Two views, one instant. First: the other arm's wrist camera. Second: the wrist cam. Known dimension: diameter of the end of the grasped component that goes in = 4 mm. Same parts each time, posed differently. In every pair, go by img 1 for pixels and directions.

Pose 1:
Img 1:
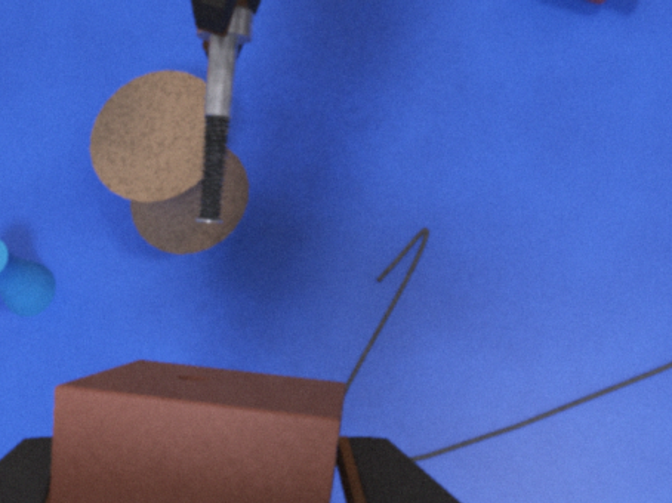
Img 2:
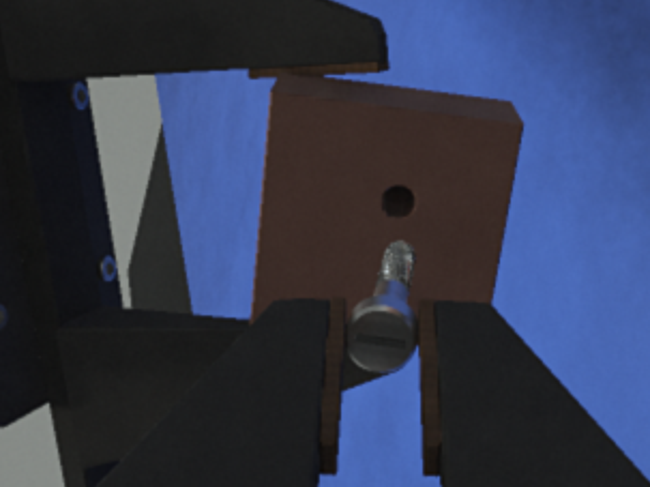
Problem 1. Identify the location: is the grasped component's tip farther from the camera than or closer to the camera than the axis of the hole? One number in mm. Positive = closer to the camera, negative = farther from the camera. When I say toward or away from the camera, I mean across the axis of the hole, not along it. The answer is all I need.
+0.1
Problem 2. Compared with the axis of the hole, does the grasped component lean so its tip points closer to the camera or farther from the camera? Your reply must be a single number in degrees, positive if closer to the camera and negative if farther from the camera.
-5
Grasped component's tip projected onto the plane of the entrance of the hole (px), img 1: (196, 378)

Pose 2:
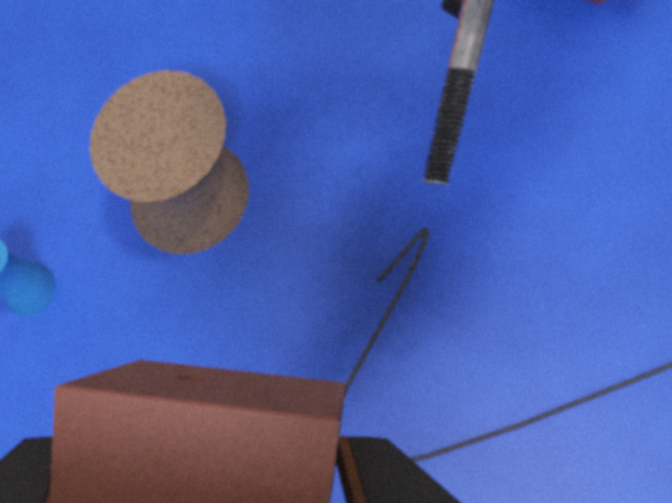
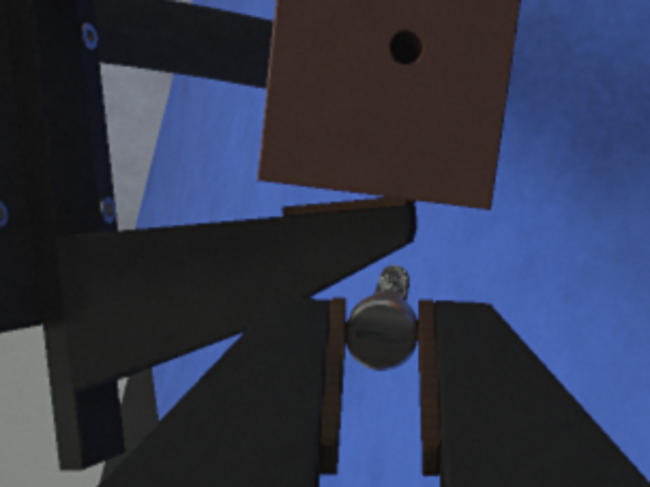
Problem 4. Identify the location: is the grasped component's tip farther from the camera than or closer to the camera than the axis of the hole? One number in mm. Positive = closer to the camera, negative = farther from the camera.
+1.0
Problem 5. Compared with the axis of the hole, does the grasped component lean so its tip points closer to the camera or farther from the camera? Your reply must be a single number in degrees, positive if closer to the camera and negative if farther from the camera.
-5
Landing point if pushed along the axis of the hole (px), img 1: (402, 401)
